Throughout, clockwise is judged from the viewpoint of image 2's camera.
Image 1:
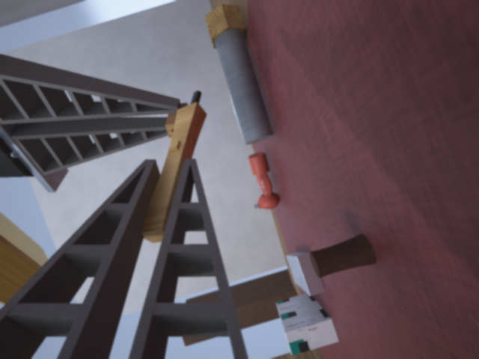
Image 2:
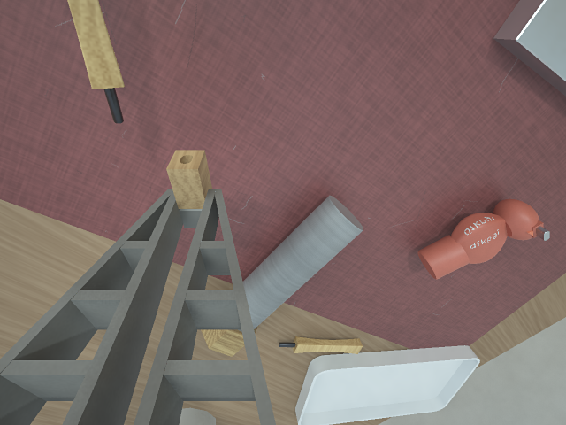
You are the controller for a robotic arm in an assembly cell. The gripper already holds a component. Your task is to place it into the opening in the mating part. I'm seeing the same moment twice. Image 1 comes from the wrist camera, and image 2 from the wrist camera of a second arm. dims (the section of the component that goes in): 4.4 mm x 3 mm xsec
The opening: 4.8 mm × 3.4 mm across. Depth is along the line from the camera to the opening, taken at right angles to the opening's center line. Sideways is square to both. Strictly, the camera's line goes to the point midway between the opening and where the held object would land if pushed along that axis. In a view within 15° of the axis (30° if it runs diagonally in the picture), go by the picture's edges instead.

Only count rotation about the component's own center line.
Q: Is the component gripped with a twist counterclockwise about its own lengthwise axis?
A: Yes
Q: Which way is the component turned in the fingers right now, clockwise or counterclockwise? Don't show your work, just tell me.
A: Counterclockwise
